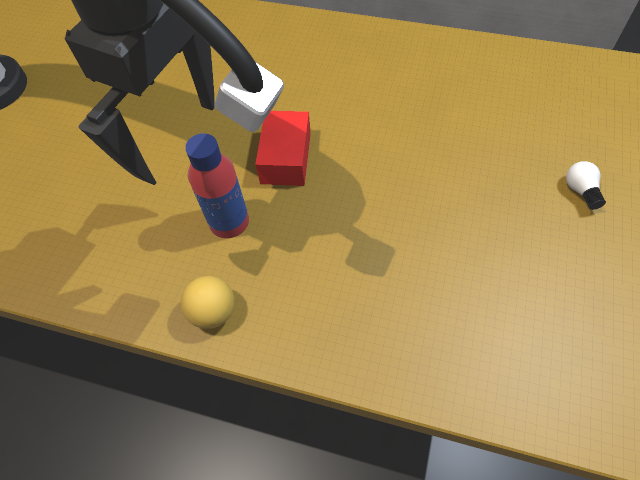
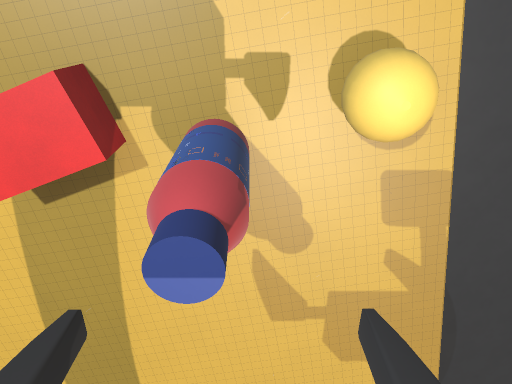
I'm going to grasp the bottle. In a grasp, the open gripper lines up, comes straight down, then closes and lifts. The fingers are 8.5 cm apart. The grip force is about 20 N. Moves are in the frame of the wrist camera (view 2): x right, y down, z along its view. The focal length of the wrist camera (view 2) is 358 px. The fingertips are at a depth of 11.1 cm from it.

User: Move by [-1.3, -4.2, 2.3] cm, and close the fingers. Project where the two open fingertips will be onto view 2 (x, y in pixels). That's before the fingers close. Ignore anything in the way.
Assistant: [78, 186] and [307, 187]

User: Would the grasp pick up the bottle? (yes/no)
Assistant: no

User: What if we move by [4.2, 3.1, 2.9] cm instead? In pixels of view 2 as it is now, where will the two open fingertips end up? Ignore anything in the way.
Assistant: [227, 375] and [444, 373]

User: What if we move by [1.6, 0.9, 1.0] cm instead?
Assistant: [146, 337] and [398, 336]

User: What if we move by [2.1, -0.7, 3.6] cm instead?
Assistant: [179, 272] and [386, 271]

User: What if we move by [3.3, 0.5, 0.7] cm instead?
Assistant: [194, 329] and [452, 328]
